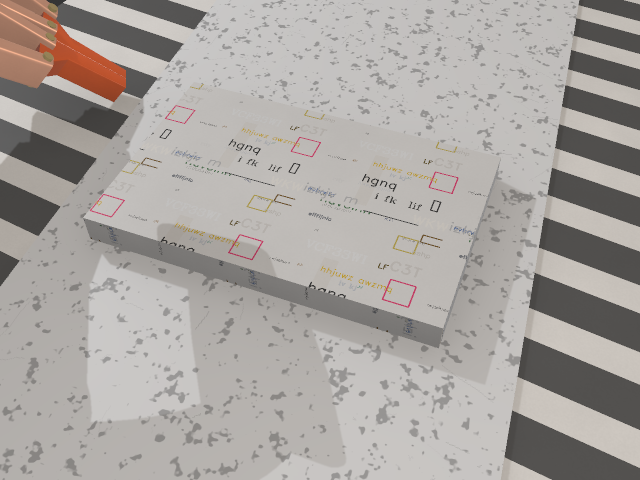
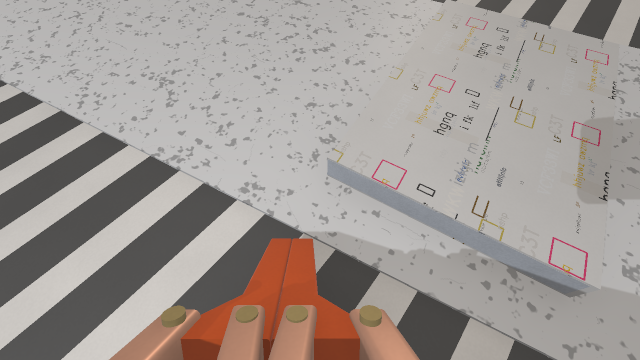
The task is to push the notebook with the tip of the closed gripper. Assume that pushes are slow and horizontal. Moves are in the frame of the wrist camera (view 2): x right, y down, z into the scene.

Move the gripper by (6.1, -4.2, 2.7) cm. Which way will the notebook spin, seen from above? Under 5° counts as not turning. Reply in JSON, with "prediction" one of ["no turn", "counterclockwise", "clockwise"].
{"prediction": "no turn"}

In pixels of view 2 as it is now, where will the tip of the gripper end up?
(434, 142)

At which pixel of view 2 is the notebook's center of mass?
(489, 102)
